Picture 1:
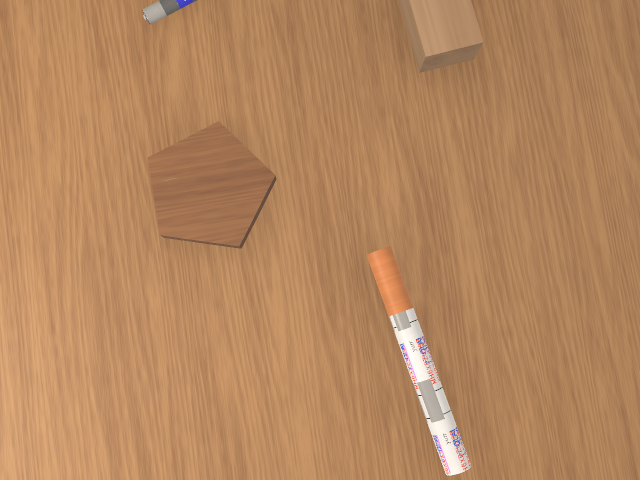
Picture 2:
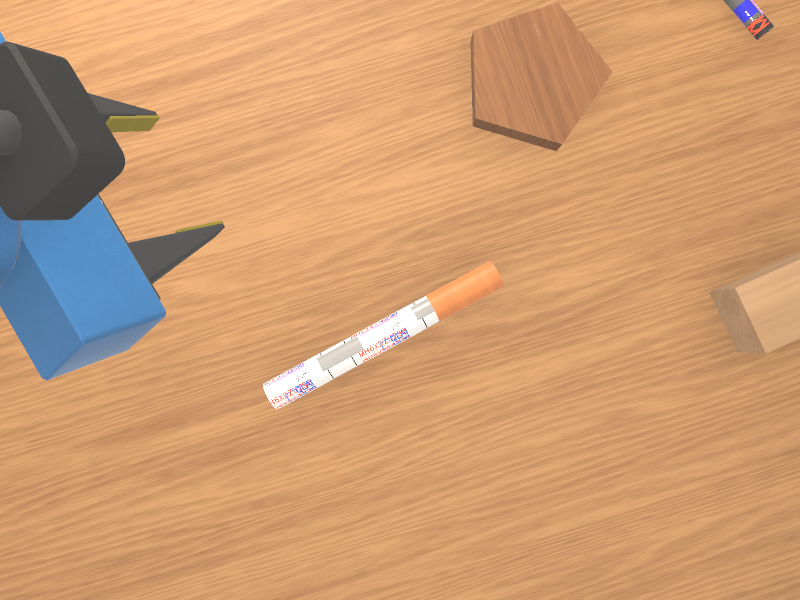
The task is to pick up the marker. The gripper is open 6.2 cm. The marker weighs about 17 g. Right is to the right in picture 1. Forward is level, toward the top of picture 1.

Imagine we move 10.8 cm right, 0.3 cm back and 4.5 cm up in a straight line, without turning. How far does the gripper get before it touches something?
All the way
